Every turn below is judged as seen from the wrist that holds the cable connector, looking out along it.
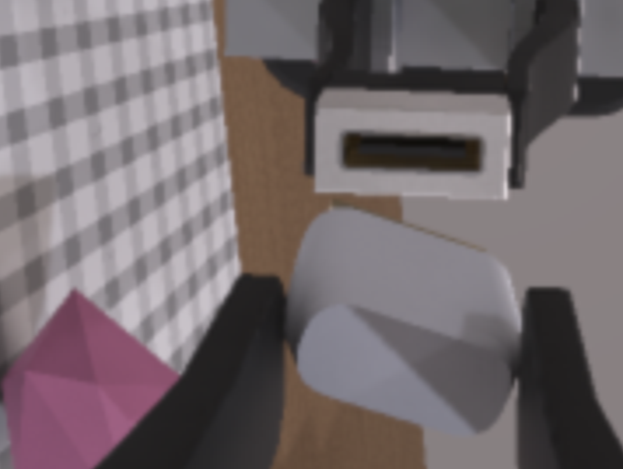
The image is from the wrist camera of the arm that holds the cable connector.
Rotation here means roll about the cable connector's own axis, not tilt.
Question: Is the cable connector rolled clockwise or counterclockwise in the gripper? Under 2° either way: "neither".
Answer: clockwise
